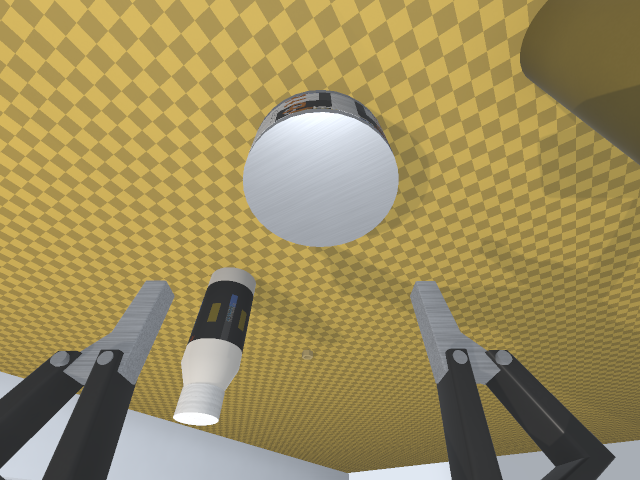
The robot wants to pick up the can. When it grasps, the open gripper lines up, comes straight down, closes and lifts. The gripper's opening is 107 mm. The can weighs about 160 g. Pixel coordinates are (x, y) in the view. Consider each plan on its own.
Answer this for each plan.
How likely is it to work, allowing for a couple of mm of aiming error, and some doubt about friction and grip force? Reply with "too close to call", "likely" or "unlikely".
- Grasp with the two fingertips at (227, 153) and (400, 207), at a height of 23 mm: likely
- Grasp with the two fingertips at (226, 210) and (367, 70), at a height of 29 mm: too close to call
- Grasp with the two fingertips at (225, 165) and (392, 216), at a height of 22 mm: likely
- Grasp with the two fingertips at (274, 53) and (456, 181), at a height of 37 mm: unlikely
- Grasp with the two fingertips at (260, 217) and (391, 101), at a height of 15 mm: likely
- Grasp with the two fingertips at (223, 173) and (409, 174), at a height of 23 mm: likely
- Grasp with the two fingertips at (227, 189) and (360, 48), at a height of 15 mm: unlikely
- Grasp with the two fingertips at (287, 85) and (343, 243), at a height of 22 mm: likely
